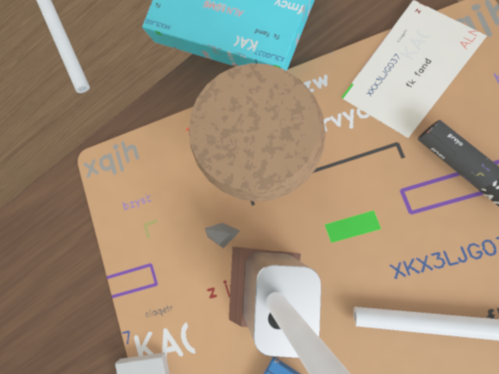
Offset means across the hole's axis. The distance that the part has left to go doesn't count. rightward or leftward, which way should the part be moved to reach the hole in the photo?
rightward

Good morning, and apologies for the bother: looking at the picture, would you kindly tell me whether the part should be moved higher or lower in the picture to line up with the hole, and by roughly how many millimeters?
Lower, by 9.8 mm
